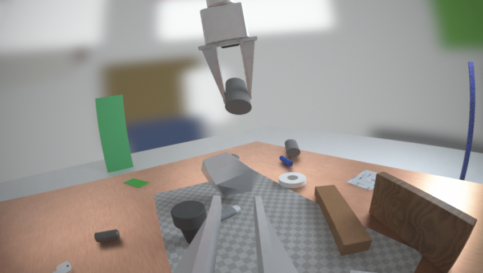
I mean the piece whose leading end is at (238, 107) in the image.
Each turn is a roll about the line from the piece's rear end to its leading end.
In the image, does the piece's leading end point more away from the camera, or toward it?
toward
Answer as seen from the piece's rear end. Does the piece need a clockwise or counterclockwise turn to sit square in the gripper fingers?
clockwise
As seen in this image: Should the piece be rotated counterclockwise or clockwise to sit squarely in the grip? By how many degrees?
15° counterclockwise
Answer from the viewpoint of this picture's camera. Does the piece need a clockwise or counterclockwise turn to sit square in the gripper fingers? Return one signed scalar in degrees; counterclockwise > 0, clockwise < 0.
15
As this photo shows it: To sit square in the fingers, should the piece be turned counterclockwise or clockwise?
counterclockwise
